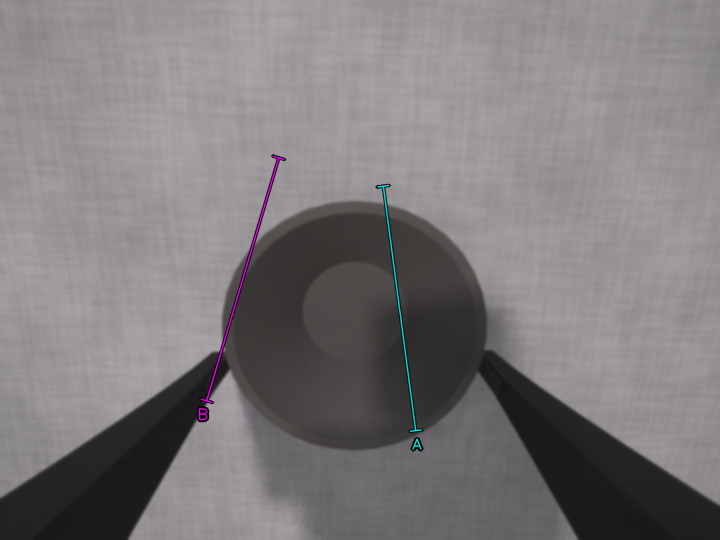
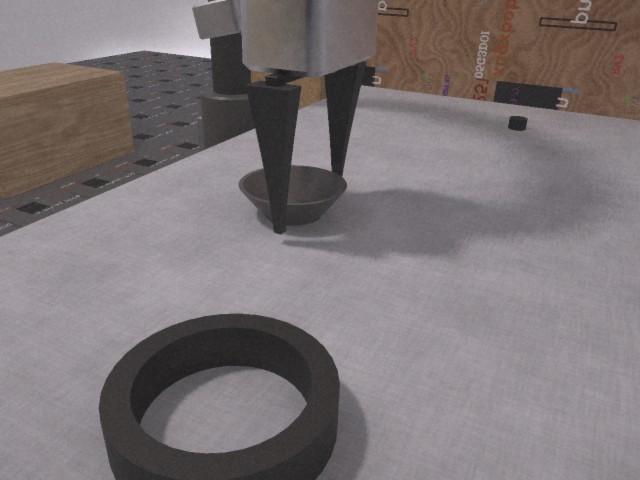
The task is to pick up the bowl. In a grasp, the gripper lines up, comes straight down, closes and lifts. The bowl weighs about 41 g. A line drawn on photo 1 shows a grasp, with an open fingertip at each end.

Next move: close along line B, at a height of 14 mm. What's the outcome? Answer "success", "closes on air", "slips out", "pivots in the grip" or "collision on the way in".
slips out
